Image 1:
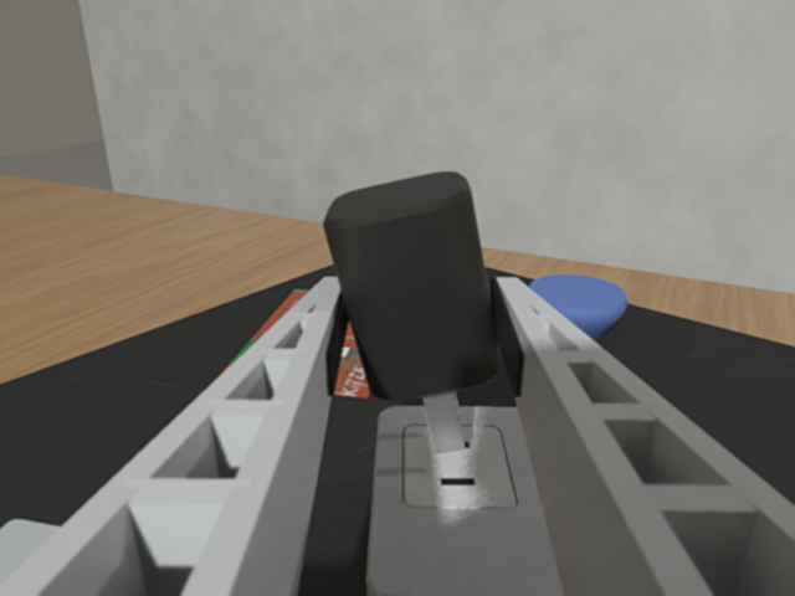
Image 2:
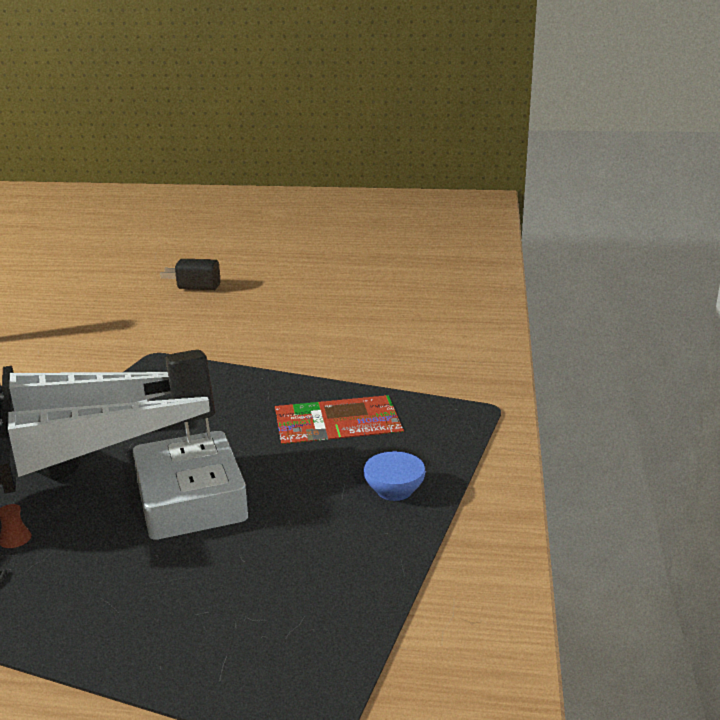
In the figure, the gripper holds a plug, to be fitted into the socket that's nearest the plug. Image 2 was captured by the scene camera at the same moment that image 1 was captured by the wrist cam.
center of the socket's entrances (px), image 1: (455, 462)
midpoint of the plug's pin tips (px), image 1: (449, 432)
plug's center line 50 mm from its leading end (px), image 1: (401, 223)
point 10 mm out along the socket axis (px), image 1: (457, 424)
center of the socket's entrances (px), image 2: (192, 448)
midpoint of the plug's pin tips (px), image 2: (199, 440)
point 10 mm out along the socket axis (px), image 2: (191, 435)
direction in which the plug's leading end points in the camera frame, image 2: [0.11, 0.96, 0.25]
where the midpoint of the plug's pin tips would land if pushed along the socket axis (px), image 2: (200, 446)
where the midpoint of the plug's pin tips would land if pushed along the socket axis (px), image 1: (448, 448)
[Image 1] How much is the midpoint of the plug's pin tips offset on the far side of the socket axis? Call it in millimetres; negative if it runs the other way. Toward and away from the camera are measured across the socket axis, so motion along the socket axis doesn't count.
4.8
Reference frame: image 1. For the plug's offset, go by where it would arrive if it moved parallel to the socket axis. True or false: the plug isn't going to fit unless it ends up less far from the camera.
True
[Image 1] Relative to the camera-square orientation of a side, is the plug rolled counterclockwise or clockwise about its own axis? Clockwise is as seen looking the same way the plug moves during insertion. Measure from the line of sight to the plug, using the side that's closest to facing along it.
clockwise
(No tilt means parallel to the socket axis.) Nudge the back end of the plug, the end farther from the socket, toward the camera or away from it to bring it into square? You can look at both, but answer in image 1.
Away from it
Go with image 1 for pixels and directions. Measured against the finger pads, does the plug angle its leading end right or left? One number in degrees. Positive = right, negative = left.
12
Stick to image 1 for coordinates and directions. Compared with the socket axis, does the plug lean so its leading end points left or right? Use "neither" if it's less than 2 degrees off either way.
right
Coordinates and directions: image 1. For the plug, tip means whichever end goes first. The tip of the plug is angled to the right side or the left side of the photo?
It is angled to the right side.
